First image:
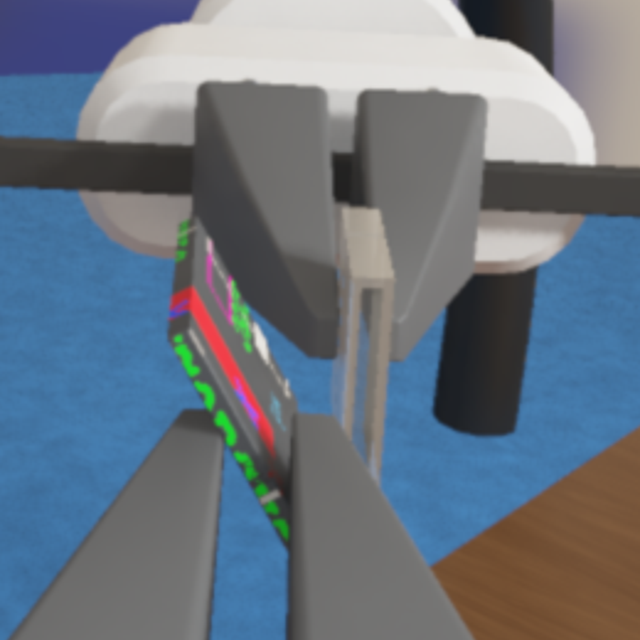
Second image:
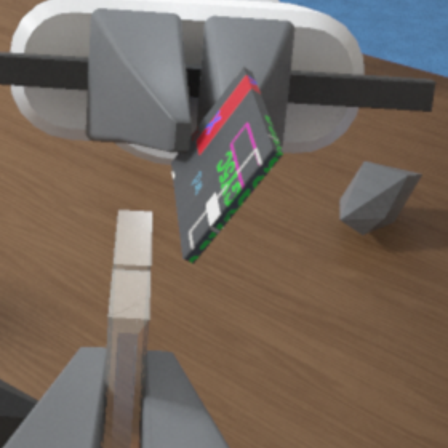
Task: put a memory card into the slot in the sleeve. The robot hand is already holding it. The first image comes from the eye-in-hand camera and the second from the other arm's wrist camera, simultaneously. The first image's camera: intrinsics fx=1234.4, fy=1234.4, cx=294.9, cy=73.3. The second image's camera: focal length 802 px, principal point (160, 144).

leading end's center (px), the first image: (238, 312)
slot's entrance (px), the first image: (365, 386)
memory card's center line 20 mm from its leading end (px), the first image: (242, 391)
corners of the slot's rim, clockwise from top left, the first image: (361, 287), (383, 288), (369, 481), (348, 480)
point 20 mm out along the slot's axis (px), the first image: (377, 478)
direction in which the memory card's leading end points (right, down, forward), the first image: [-0.06, -0.18, 0.98]
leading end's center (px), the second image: (231, 209)
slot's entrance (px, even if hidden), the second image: (130, 285)
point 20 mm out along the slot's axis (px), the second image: (134, 218)
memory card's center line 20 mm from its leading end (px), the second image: (217, 147)
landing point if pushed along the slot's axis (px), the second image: (234, 230)
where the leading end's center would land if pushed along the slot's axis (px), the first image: (241, 290)

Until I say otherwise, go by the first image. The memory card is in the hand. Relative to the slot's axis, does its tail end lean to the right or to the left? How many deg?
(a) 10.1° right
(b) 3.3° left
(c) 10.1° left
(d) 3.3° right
d

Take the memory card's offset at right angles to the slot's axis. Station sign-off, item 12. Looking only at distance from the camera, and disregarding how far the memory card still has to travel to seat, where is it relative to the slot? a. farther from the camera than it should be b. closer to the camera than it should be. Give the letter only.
b

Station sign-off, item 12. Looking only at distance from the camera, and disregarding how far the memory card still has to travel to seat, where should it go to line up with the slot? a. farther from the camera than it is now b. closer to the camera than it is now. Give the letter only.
a

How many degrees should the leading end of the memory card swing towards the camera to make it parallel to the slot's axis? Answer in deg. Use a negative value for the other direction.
1.8

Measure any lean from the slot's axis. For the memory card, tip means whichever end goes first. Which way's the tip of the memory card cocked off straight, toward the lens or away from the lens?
Away

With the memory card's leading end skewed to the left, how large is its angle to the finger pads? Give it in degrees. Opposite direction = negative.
3.1

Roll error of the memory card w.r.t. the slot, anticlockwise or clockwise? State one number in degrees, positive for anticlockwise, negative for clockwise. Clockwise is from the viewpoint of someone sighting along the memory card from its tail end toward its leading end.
29.6

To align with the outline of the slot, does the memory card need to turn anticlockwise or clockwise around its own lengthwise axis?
clockwise

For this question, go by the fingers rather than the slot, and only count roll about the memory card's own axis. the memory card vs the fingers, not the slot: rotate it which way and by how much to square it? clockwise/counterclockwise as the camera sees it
clockwise, 29.7°
